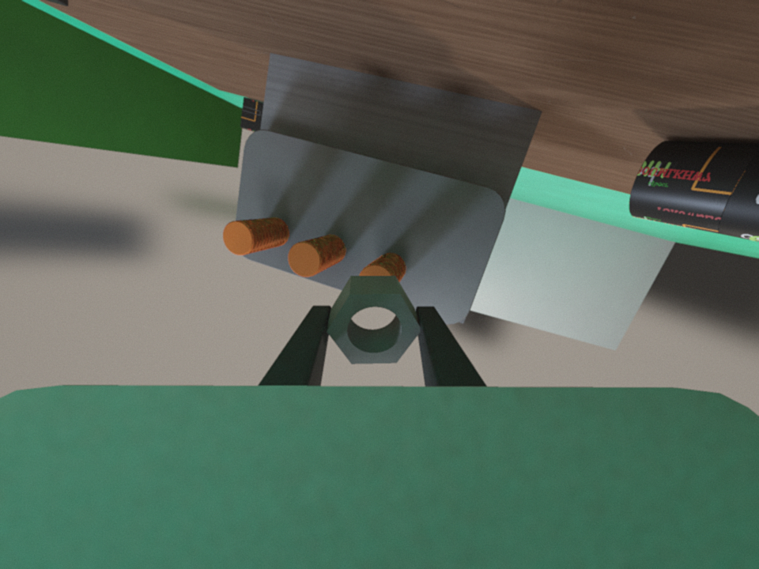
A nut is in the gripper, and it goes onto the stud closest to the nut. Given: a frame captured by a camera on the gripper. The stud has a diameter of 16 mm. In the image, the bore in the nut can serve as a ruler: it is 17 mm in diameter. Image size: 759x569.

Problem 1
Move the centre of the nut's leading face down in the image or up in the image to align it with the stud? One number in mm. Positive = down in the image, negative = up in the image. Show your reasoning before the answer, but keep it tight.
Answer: Leading end at [372, 308], stud at [375, 282]
Gap along the axis ≈ 21.0 mm
Pushed straight on, it lands at [385, 292]
Its miss has a component of 9.3 px down in the image
Scale that way ≈ 2.34 px/mm
Offset = 9.3 / 2.34 = 4.0 mm
So: -4.0
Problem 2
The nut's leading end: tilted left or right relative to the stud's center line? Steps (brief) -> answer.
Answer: Leading end at [372, 308]
10 mm back along its center line: [374, 324]
If it were straight, that would be at [365, 318]
The difference has a component of 8.4 px right
At about 3.03 px/mm, that's 8.4 / 3.03 = 2.8 mm
Its tail end leans asin(2.8 / 10) = 16° that way, so its leading end points left
So: Left
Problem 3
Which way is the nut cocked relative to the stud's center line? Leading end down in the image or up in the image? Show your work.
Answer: Leading end at [372, 308]
10 mm back along its center line: [374, 324]
If it were straight, that would be at [365, 318]
The difference has a component of 5.6 px down in the image
At about 2.93 px/mm, that's 5.6 / 2.93 = 1.9 mm
Its tail end leans asin(1.9 / 10) = 11° that way, so its leading end points up in the image
So: Up
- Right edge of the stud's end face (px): [392, 283]
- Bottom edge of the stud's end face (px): [375, 299]
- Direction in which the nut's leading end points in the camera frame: [-0.05, -0.43, 0.90]
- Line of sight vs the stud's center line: 20°
